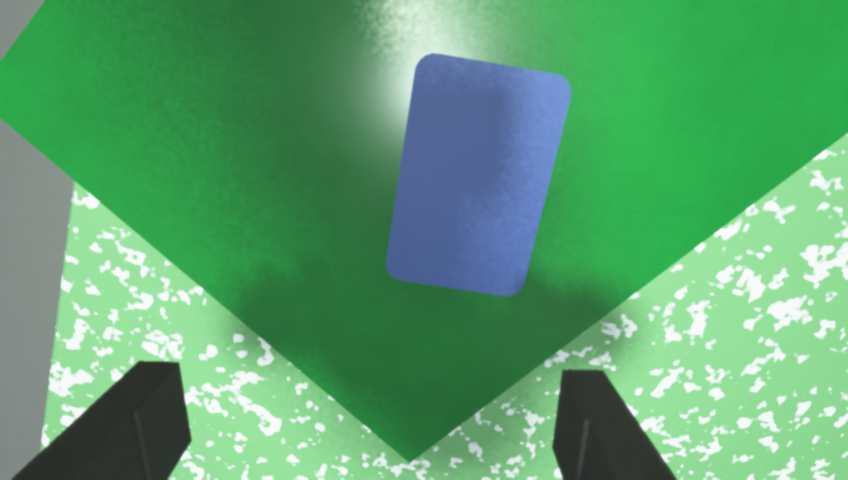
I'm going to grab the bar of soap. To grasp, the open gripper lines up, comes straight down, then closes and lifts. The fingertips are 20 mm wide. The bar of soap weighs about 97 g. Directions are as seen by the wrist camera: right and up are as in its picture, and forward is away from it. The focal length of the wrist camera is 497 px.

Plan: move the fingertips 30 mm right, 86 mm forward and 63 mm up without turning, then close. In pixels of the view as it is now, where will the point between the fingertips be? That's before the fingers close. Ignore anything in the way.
(472, 168)

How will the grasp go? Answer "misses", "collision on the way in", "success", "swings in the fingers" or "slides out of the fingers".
success

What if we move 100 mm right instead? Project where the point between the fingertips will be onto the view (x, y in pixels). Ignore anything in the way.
(838, 405)

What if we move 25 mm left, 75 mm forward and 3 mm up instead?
(324, 328)

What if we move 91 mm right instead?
(798, 405)

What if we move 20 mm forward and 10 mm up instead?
(380, 340)
